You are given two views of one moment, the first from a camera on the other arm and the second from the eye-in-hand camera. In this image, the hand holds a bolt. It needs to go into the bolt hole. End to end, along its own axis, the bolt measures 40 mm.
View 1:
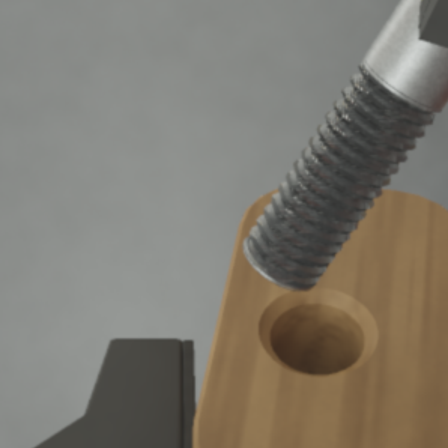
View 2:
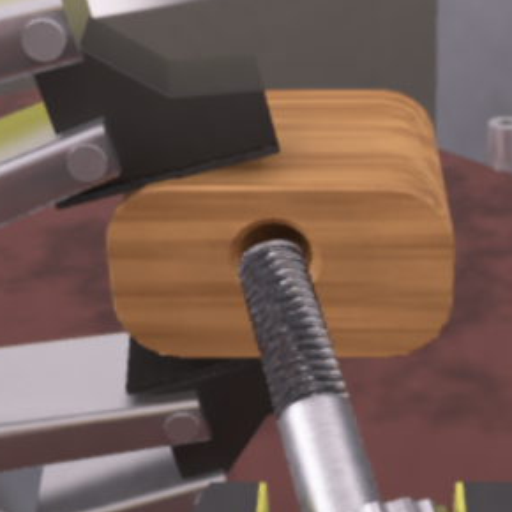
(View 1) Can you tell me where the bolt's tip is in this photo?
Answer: (277, 265)
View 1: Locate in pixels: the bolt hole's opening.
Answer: (317, 330)
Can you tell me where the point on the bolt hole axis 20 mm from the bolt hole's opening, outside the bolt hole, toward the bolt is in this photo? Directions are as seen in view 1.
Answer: (335, 172)
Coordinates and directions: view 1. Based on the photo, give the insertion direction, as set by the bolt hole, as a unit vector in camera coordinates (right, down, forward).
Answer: [0.03, 0.67, 0.75]
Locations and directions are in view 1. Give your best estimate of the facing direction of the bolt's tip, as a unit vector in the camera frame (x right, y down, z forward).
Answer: [-0.46, 0.72, 0.52]
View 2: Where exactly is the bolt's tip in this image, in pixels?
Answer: (269, 260)
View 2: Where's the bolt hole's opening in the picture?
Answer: (274, 260)
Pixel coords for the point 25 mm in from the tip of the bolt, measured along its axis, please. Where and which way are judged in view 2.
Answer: (327, 458)
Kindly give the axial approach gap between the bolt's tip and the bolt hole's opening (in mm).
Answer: 8.0 mm
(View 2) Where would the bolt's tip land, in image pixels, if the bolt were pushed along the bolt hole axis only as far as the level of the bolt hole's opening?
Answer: (275, 229)
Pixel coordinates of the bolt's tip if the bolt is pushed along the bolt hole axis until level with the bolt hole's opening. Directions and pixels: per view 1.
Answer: (274, 323)
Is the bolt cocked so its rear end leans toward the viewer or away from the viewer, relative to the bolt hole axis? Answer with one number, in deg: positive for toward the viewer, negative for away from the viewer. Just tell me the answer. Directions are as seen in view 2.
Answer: -24
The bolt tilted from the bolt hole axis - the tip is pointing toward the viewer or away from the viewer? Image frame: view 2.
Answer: toward
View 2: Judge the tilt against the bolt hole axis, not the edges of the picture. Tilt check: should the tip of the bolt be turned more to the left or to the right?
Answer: right
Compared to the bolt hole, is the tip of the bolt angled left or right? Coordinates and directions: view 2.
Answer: Left.
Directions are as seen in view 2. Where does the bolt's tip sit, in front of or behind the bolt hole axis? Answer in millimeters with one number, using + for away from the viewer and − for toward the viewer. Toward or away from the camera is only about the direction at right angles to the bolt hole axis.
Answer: -4.3
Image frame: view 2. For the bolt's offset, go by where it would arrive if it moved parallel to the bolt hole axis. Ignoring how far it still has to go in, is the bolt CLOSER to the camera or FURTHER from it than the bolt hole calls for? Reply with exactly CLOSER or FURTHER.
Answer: CLOSER
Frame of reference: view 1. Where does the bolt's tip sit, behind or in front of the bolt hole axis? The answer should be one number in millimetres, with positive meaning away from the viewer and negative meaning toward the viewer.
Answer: 0.5
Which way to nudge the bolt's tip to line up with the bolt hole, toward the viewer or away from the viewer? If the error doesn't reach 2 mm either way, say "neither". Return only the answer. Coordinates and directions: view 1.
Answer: neither
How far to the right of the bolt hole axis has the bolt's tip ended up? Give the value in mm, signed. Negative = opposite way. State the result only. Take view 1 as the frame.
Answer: -4.3
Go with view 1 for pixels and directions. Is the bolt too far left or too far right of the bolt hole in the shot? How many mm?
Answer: Left, 4.3 mm
